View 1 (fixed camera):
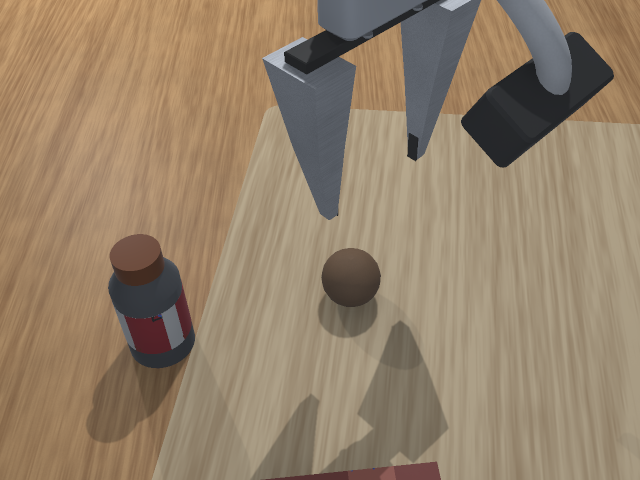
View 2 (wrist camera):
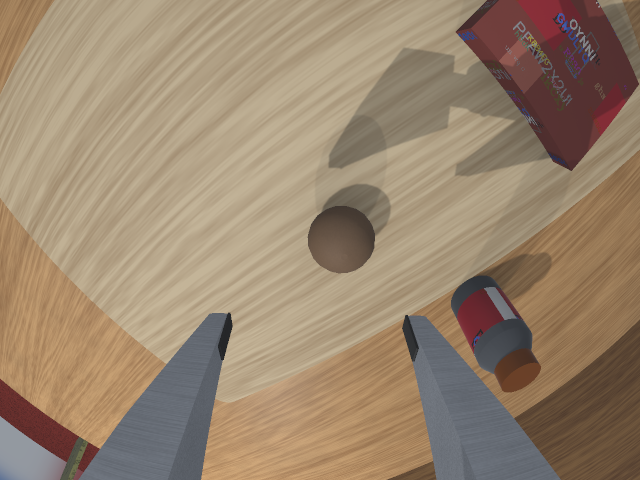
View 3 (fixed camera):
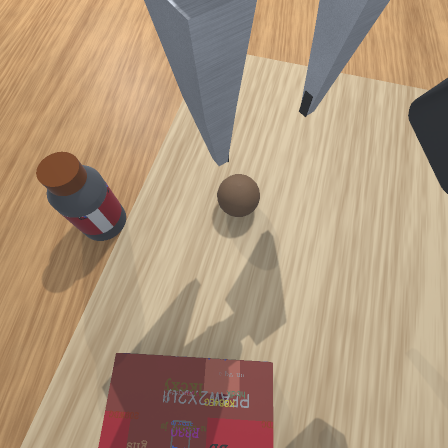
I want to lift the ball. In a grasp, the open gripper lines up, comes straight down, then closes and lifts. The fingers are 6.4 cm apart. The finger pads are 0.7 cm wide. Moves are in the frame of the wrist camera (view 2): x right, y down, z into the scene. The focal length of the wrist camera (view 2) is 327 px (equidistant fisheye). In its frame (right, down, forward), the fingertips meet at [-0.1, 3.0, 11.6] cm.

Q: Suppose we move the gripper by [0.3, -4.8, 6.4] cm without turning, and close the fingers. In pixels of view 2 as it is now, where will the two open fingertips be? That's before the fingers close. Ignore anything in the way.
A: [266, 205] and [380, 208]

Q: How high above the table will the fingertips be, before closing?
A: 1.3 cm

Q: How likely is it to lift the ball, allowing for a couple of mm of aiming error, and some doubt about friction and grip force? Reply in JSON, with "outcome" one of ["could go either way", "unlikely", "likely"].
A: {"outcome": "unlikely"}

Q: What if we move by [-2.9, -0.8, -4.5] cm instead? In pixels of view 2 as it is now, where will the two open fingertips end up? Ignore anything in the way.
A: [87, 318] and [329, 337]

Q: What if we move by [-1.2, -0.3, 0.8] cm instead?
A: [208, 305] and [368, 310]
